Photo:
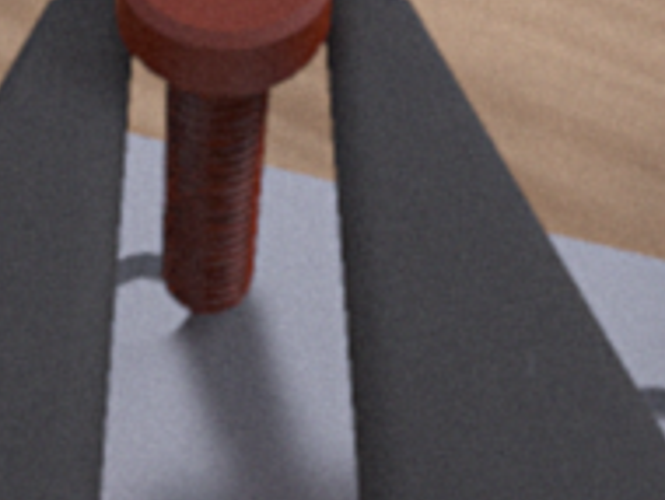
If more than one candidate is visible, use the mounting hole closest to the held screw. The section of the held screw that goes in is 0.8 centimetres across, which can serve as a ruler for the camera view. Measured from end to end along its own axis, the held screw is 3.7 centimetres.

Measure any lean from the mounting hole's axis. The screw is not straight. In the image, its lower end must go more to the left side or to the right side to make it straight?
right

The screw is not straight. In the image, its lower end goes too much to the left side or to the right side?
left

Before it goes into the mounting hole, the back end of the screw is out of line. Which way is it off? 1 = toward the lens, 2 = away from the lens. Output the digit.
1

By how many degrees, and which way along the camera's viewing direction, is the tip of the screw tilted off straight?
5° away from the camera

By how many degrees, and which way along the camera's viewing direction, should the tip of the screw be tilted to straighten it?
5° toward the camera

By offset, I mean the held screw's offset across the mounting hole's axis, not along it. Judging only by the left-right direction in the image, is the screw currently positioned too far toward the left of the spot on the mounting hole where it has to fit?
No

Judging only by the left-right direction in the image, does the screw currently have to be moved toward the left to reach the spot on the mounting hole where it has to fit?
Yes

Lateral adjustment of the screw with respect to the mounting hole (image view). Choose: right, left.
Left
